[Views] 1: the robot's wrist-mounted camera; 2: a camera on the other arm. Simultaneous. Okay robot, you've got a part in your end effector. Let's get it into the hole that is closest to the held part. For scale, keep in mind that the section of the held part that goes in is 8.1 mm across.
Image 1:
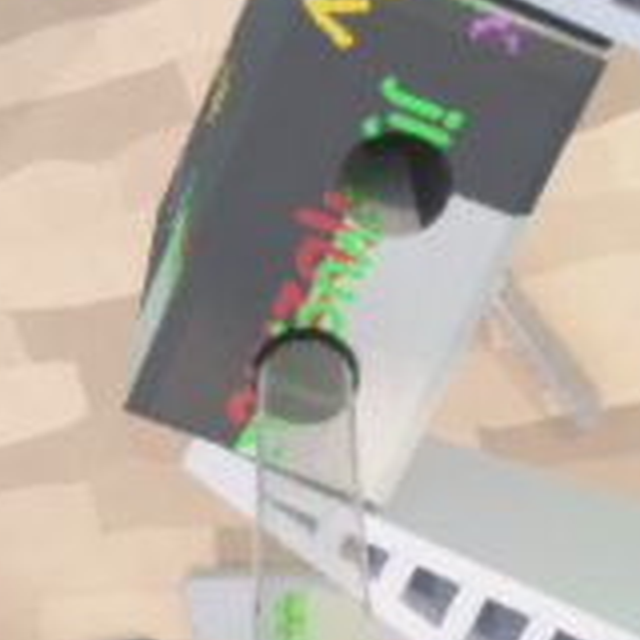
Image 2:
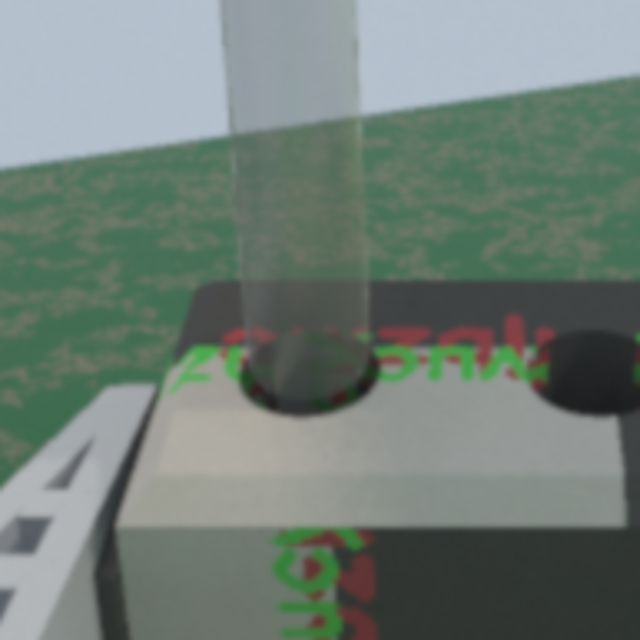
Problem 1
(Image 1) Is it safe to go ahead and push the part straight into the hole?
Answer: Yes. It's lined up and straight, so push it straight in.
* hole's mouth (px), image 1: (305, 376)
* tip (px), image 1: (305, 379)
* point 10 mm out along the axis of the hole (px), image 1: (307, 433)
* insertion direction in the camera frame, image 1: [0.01, -0.36, 0.93]
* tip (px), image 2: (309, 365)
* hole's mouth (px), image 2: (310, 371)
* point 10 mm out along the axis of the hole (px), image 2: (302, 243)
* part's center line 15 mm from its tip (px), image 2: (298, 167)
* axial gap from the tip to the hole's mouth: 1 mm
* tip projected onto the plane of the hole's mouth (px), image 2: (310, 371)
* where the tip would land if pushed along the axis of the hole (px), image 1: (305, 376)
